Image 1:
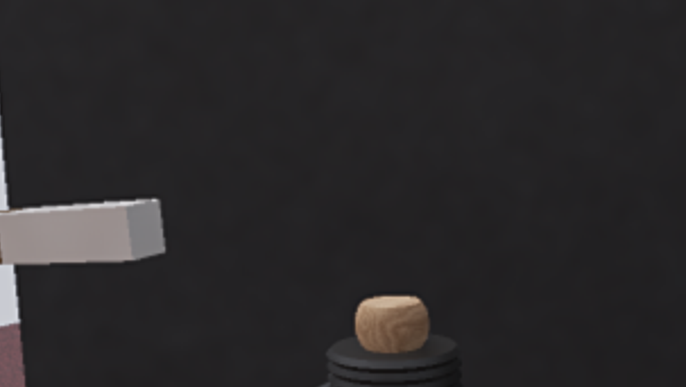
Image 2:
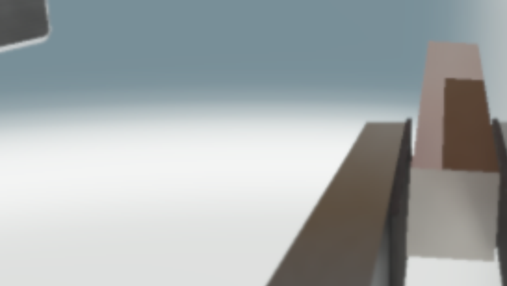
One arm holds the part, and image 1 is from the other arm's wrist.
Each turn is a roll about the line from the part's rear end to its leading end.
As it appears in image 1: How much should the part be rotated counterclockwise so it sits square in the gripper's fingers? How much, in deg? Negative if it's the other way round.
-3
